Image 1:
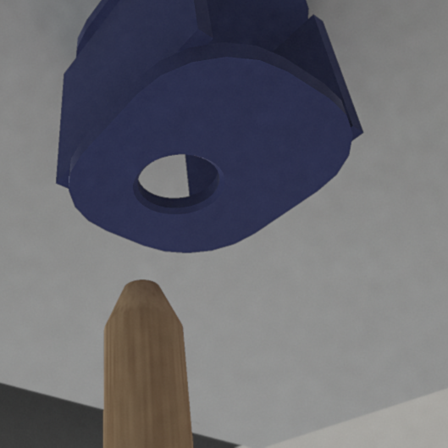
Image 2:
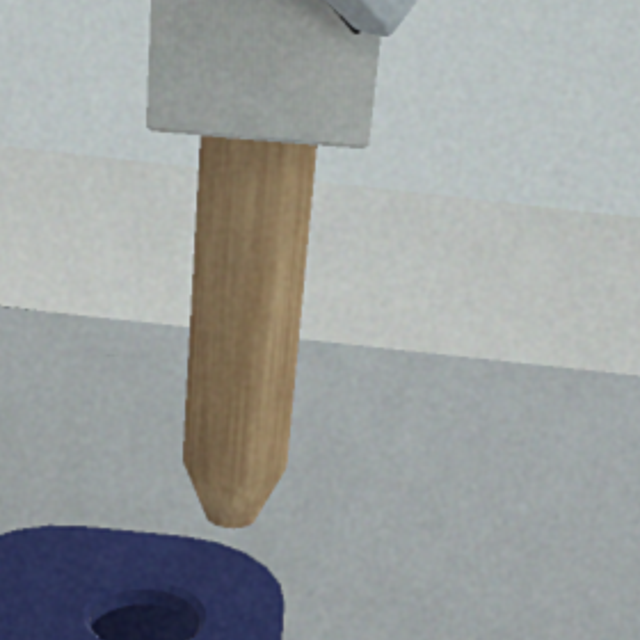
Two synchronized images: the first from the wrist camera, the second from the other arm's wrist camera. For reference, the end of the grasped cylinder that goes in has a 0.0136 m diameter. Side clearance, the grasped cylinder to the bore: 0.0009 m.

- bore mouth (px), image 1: [178, 186]
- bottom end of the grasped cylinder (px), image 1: [141, 289]
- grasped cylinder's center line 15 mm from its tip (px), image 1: [144, 367]
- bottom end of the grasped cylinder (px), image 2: [230, 516]
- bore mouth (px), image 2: [145, 613]
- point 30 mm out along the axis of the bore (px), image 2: [155, 417]
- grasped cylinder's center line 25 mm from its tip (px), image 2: [244, 339]
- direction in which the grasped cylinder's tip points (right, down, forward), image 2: [-0.08, 0.92, 0.37]
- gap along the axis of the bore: 17.4 mm
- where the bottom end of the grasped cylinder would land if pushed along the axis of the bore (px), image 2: [221, 626]
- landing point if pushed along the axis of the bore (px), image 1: [139, 213]
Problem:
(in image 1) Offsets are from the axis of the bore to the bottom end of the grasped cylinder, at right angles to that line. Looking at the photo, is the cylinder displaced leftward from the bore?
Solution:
Yes
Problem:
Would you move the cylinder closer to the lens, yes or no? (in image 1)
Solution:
Yes
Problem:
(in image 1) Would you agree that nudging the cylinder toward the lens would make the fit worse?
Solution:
No
